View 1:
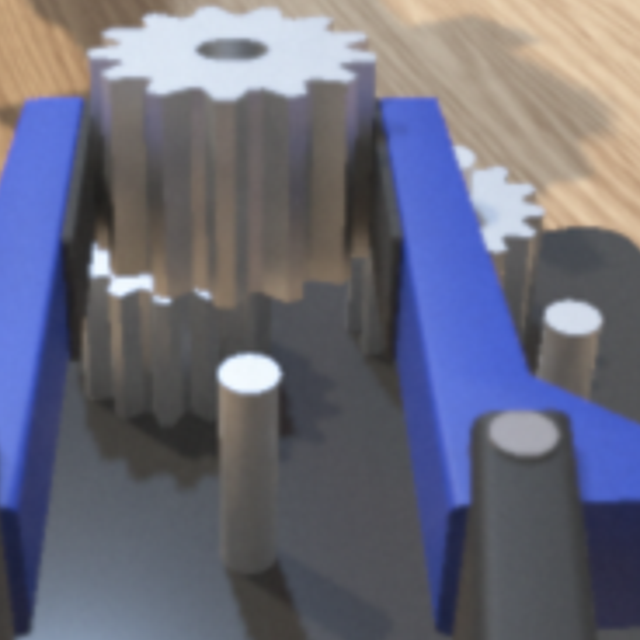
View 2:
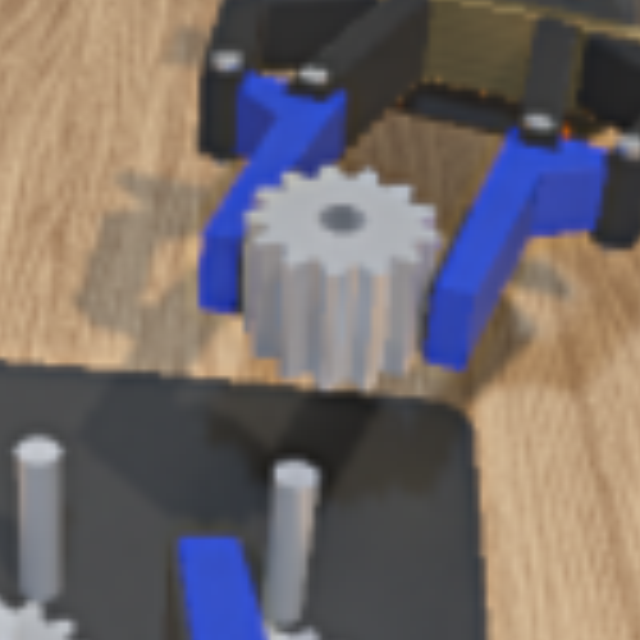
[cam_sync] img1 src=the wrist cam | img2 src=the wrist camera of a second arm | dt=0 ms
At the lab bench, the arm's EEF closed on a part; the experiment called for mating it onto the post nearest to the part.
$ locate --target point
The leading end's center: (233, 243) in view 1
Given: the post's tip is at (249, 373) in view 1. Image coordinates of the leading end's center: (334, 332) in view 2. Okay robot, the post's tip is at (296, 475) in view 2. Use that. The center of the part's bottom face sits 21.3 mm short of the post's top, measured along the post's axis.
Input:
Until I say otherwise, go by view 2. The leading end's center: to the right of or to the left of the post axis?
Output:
Right
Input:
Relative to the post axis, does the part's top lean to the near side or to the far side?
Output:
Near side
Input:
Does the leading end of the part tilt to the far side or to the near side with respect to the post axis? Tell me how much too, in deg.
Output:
Far side, 7 deg
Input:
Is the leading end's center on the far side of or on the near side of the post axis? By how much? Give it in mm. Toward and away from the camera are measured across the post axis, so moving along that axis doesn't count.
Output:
Far side, 6.6 mm
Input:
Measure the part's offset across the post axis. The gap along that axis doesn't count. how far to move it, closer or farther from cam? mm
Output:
closer, 6.6 mm
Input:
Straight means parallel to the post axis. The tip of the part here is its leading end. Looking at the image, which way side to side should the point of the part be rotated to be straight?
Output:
Left
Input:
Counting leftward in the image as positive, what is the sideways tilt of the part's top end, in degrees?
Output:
2°
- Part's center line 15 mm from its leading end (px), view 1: (232, 97)
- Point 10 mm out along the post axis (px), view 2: (302, 419)
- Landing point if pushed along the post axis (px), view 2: (320, 451)
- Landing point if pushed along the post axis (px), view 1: (233, 415)
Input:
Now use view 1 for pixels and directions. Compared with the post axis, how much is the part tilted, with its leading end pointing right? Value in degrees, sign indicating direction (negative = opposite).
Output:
0
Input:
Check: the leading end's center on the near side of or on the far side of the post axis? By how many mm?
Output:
Near side, 7.2 mm
